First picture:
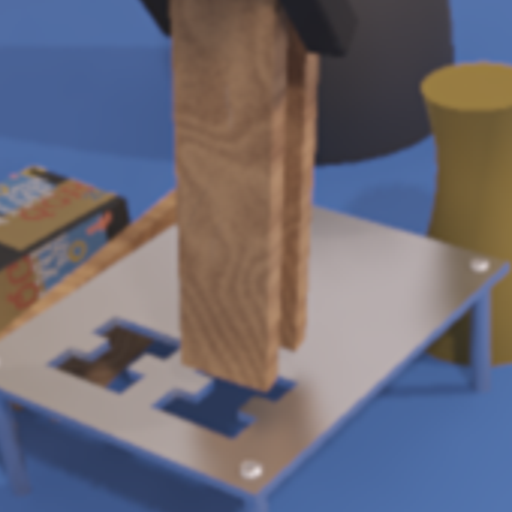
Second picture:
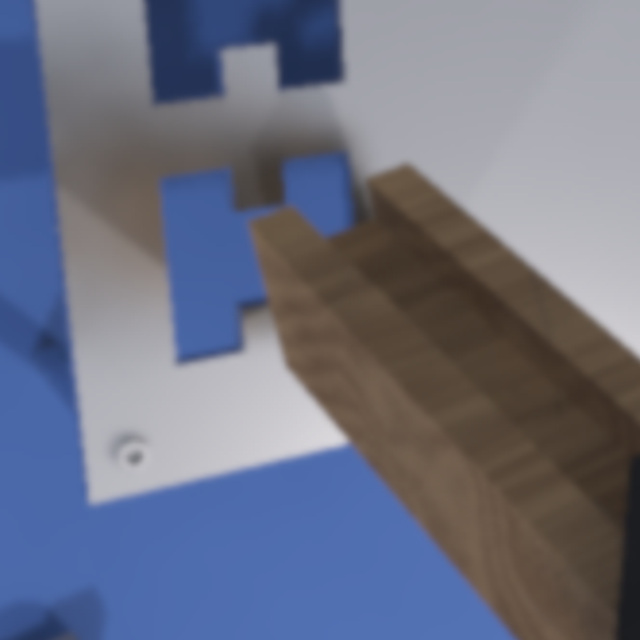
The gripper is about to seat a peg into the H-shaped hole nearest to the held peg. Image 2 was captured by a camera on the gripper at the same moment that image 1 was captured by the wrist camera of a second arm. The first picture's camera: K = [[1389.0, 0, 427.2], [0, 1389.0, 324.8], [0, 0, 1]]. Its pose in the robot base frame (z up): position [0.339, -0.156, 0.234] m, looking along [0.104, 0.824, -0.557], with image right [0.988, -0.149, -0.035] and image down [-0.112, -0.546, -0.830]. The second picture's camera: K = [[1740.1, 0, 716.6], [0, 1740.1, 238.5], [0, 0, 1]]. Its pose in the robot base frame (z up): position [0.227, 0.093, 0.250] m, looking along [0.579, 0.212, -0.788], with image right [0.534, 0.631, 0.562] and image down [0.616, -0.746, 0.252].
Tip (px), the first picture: [244, 354]
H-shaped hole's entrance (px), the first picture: [224, 394]
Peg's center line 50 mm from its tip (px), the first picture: [246, 167]
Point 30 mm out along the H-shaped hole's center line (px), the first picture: [208, 282]
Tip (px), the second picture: [343, 261]
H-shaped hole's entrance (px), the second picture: [263, 257]
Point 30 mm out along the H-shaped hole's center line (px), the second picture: [359, 327]
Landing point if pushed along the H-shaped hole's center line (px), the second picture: [323, 248]
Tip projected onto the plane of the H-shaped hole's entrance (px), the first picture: [247, 377]
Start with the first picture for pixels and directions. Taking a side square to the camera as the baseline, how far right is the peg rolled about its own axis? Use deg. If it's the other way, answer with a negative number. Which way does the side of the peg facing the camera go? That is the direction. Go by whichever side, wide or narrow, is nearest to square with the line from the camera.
-25.9
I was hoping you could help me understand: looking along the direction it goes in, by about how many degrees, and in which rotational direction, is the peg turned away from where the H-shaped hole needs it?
12.2° counterclockwise
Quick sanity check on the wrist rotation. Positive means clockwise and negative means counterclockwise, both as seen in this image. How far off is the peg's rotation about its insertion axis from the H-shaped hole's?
-12.2°
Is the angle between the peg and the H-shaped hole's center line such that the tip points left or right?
Left
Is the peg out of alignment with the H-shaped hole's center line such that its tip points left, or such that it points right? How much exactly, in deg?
Left, 6.0°
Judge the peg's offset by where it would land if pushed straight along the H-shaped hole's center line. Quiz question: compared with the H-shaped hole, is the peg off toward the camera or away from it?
Away from it
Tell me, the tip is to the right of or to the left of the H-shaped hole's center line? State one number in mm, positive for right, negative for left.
+5.6
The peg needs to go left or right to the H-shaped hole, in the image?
Left
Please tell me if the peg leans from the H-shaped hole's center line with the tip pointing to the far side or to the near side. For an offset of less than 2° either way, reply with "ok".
Far side
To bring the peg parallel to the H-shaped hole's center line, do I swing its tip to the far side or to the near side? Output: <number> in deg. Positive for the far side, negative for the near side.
-5.8
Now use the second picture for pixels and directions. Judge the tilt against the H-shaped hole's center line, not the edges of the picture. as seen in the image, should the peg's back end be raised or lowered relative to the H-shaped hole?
it should be raised.
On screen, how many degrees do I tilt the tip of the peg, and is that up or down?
8.3°, down
